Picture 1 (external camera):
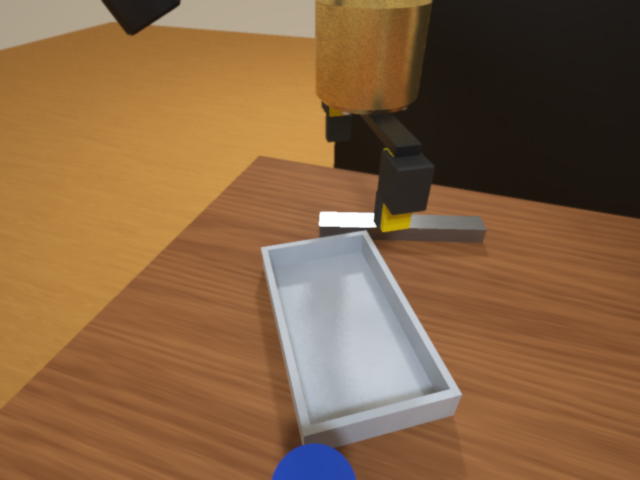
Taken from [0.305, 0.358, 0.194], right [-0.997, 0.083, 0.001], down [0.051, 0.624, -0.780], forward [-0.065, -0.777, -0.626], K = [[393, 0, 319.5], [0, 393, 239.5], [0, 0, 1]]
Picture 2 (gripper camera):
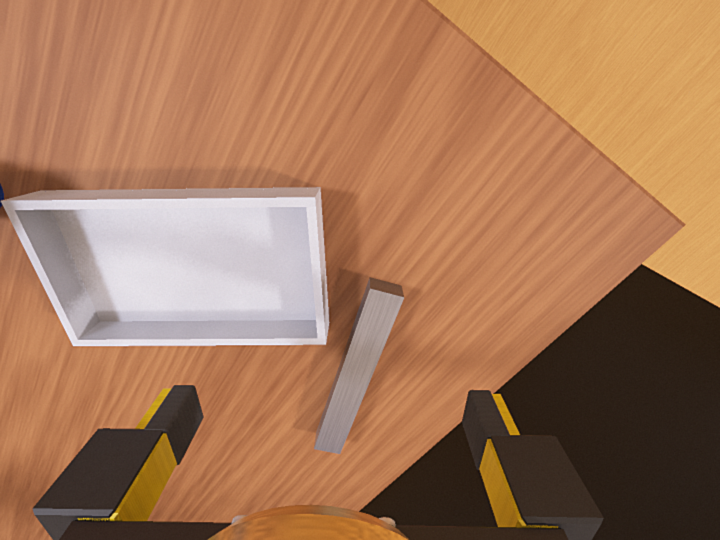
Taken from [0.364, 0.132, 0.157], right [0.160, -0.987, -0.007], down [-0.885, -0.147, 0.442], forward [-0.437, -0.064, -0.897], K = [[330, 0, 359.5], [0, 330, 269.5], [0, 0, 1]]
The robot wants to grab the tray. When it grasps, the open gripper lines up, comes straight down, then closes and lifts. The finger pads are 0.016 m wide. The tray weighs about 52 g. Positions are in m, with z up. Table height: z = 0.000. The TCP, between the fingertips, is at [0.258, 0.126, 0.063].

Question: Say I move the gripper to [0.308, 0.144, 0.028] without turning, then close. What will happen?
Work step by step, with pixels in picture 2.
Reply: Open fingertips: [187, 245] and [435, 249]
Their height above the table: 0.028 m
Way in: clear.
Between the pads: nothing. They close 0.008 m short of it.
Answer: The fingers miss it, and close on air.

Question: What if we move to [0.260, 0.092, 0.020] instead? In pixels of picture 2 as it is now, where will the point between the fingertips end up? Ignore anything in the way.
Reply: [405, 343]

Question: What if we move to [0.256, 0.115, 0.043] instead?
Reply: [360, 374]

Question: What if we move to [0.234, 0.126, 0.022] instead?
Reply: [333, 374]

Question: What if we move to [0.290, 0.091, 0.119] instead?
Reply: [497, 532]
